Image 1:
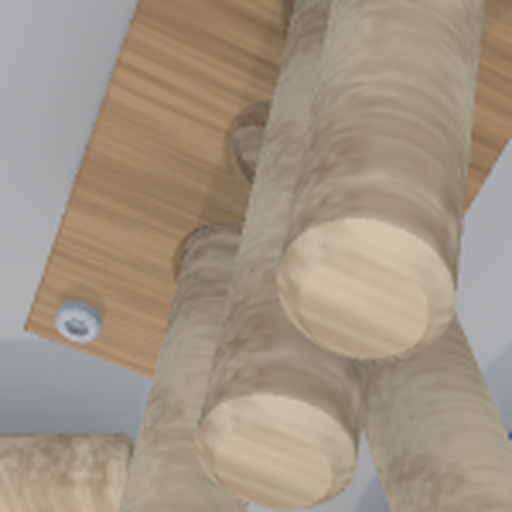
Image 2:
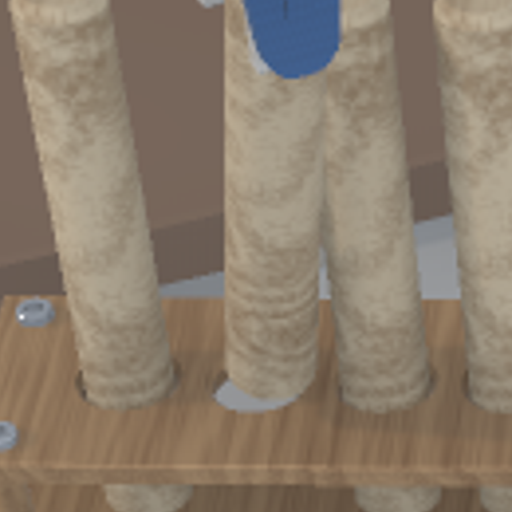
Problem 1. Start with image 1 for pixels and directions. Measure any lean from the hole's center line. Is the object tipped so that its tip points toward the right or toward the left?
Its tip points toward the left.
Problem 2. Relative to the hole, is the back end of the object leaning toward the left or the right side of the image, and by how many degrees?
Toward the right side, 18 degrees
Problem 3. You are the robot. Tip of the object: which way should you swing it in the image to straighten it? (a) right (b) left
a
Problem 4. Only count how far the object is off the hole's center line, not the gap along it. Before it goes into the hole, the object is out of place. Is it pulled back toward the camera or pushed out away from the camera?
Pulled back
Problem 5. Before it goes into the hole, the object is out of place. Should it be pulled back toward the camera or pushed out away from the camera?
Pushed out
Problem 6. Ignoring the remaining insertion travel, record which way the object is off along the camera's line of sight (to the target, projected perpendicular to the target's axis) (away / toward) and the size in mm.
Toward, 2.0 mm
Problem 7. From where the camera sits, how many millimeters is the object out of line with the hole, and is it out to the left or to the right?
5.4 mm, to the right
